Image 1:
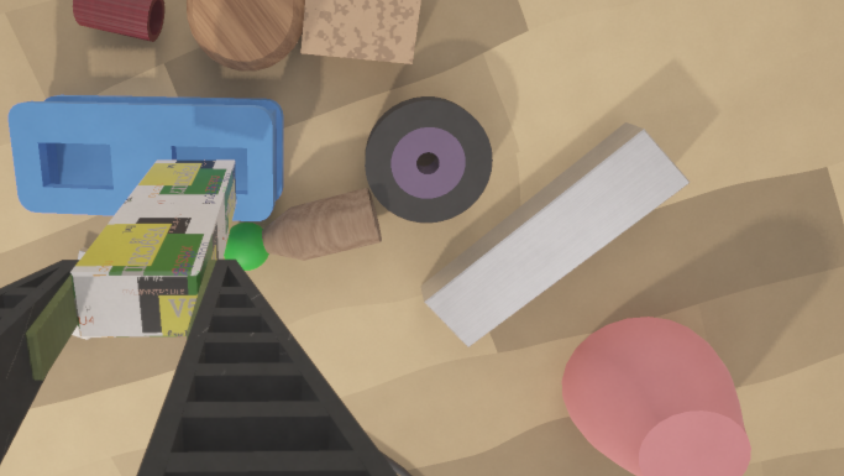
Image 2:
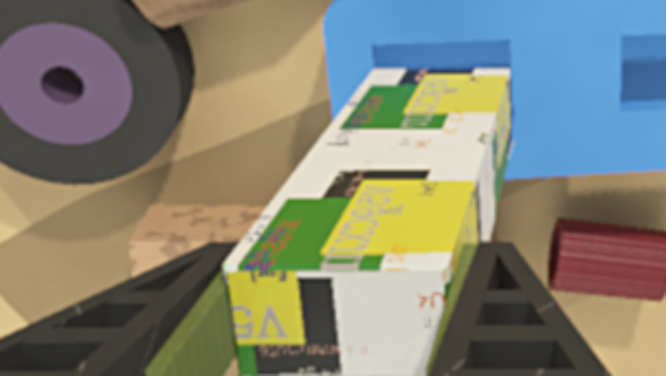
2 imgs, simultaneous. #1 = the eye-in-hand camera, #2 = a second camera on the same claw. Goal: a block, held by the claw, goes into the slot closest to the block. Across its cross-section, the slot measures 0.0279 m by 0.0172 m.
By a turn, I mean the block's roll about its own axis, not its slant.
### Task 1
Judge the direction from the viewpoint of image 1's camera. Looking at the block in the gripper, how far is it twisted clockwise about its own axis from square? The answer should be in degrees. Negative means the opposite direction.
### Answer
-0.2

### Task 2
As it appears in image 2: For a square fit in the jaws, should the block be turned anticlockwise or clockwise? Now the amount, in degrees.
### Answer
0.2° clockwise
